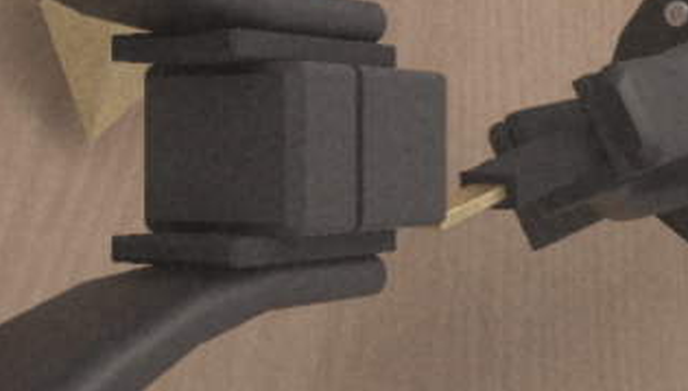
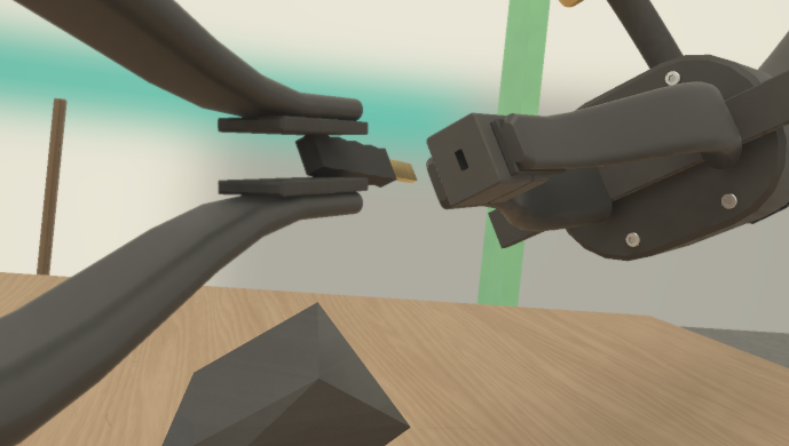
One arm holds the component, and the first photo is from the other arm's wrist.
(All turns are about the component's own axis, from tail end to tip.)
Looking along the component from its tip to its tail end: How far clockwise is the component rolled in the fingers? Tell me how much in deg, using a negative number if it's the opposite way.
25
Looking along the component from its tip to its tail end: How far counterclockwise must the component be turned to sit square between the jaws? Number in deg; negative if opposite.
25
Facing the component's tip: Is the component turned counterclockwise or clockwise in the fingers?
Clockwise
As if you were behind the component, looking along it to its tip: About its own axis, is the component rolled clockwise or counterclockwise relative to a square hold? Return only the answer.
Counterclockwise
